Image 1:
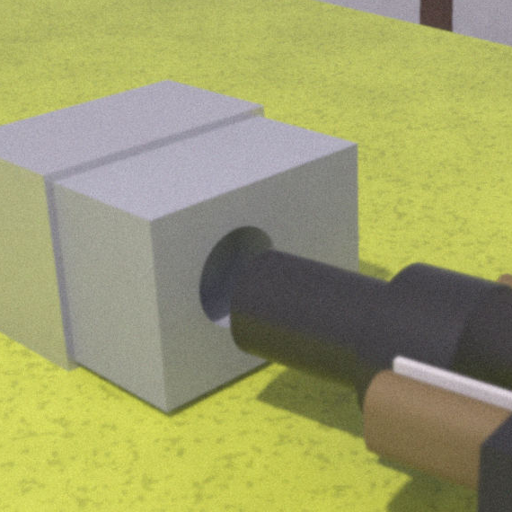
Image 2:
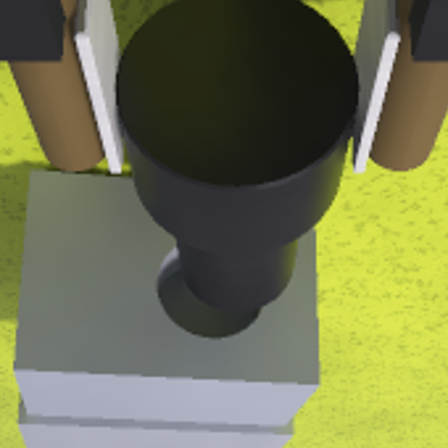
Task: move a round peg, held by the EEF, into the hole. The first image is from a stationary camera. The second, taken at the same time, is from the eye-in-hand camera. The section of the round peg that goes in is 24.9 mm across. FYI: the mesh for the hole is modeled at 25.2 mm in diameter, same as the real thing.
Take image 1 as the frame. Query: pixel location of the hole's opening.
[239, 276]
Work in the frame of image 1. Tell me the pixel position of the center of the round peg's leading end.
[263, 302]
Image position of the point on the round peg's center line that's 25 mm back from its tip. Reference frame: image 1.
[354, 330]
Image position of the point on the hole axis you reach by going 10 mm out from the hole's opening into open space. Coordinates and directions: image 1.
[268, 289]
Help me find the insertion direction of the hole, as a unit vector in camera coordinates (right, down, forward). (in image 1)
[-0.71, -0.27, 0.66]
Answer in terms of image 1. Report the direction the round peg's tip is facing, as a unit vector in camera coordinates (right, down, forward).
[-0.81, -0.22, 0.54]
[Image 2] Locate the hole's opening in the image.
[211, 286]
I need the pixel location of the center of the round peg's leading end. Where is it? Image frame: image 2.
[237, 259]
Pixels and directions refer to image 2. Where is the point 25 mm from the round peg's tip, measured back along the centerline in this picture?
[237, 197]
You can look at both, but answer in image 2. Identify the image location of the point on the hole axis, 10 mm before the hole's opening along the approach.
[218, 267]
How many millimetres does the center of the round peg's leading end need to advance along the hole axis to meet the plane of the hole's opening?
12 mm
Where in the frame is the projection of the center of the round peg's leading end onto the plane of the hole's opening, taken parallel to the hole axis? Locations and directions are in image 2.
[228, 282]
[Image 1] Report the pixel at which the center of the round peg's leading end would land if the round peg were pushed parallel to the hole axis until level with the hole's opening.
[227, 286]
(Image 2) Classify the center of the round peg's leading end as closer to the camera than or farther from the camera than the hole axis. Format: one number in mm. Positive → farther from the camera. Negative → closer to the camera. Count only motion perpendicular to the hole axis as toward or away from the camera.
2
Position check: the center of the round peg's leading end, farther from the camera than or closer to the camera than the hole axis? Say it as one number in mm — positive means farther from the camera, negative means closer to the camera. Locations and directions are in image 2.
2
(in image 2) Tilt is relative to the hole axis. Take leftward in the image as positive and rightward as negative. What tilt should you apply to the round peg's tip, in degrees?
9°
